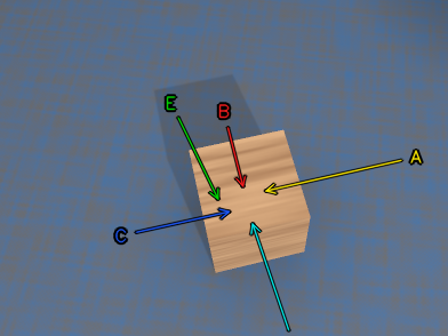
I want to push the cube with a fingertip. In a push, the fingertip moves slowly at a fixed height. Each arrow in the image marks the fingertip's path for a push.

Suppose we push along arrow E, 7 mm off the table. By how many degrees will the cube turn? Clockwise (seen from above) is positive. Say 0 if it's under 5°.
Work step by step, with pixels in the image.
The push goes from (178, 117) to (218, 198).
In the image, it goes mostly down.
The center of mass is at (248, 202). Projected to the push's height, it's at (249, 214).
The push's line passes left of the center of mass.
Pushing down, left of the center of mass, turns it counterclockwise.
Answer: -25
